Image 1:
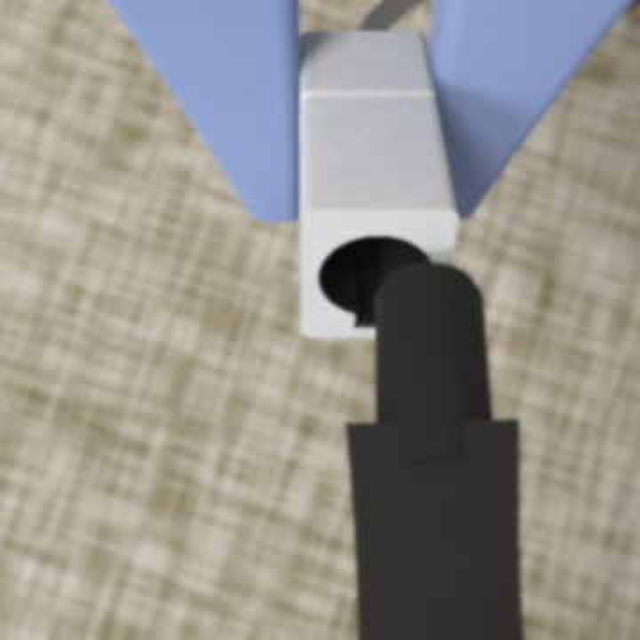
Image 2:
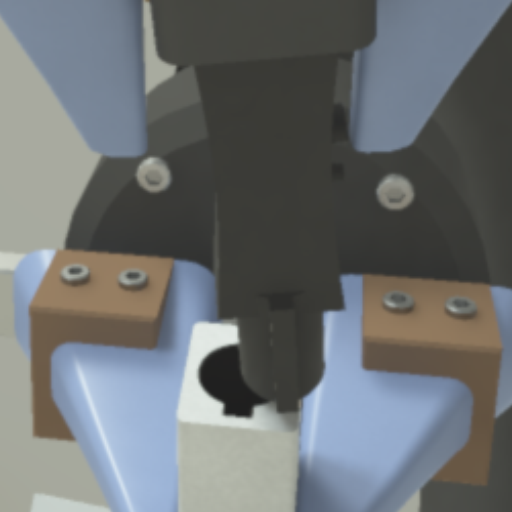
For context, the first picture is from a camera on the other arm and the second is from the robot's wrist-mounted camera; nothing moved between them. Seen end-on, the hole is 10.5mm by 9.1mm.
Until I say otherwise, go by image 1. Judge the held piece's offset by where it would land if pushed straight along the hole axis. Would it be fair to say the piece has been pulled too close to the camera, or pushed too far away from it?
pushed
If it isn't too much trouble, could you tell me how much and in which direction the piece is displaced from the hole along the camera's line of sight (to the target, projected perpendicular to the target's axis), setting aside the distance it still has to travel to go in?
0.9 mm away from the camera
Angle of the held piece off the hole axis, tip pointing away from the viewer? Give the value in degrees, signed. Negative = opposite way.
-9
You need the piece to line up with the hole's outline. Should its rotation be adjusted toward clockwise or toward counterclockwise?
It should be adjusted toward clockwise.
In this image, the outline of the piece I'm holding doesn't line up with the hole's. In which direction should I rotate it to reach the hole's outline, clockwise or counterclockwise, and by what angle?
Clockwise, 9°.
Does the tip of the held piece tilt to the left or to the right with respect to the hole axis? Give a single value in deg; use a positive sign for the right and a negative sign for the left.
5
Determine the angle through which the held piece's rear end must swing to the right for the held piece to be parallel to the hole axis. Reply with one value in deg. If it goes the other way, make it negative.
5
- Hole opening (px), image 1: (375, 277)
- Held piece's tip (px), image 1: (428, 288)
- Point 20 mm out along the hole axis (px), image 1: (395, 492)
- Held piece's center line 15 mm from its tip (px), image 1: (435, 462)
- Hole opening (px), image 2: (243, 374)
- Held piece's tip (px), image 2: (283, 373)
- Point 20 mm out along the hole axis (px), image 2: (245, 220)
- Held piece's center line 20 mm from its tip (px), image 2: (275, 239)
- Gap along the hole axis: 1.0 mm
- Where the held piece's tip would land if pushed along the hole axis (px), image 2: (283, 380)
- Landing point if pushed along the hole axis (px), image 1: (427, 279)
